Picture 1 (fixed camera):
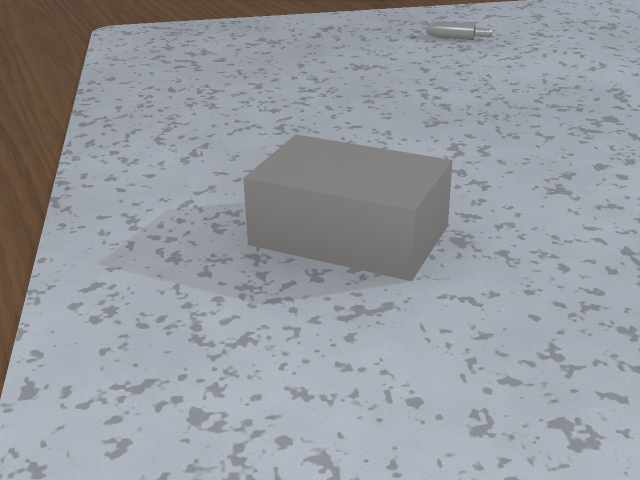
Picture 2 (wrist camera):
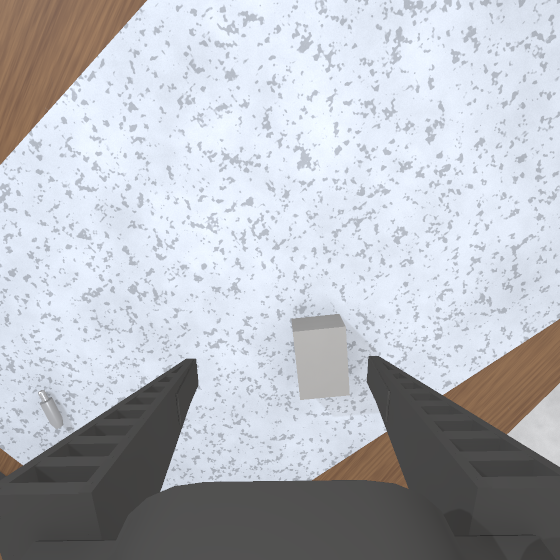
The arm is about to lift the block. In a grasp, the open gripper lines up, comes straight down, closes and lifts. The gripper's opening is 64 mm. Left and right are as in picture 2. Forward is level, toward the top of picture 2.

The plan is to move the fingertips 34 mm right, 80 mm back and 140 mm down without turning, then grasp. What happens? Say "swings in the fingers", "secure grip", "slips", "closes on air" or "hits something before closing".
secure grip

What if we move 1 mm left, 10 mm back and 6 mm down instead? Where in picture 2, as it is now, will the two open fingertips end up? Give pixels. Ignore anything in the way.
(201, 385) and (359, 383)

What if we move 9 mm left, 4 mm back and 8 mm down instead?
(181, 368) and (339, 366)

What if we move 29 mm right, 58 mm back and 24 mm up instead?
(273, 554) and (455, 552)

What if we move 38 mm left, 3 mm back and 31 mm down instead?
(134, 340) and (268, 338)
